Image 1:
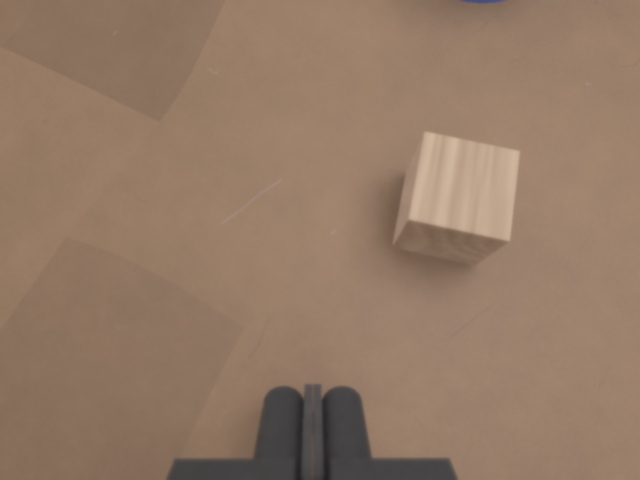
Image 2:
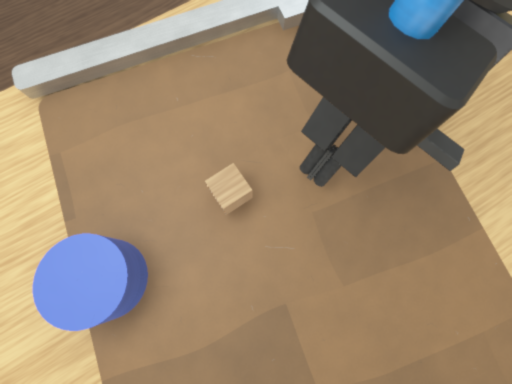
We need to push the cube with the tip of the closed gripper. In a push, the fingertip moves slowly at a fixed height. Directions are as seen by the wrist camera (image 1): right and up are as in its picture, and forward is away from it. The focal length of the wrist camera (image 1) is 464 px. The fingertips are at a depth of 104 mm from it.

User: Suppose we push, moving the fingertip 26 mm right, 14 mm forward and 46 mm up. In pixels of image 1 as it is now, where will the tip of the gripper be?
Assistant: [416, 201]

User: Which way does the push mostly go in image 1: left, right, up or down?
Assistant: up

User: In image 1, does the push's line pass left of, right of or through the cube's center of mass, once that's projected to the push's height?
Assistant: Left of it

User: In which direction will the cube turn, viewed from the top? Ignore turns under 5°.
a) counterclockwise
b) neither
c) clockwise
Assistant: c
